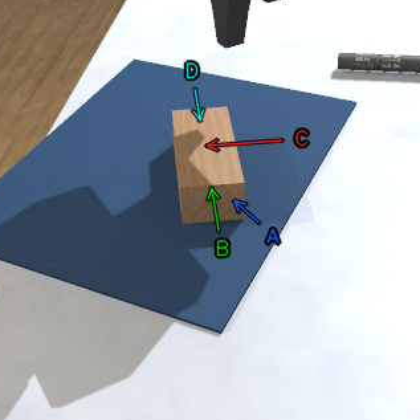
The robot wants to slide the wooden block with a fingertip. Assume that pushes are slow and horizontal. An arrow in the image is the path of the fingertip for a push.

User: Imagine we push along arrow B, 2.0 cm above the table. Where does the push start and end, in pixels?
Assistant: From (218, 230) to (211, 188)

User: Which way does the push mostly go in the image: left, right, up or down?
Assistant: up

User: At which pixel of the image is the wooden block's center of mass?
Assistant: (206, 161)

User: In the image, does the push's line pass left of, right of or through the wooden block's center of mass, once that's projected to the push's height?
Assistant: Through it

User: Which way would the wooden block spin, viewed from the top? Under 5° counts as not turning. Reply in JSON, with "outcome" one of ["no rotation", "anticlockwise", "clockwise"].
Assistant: {"outcome": "no rotation"}
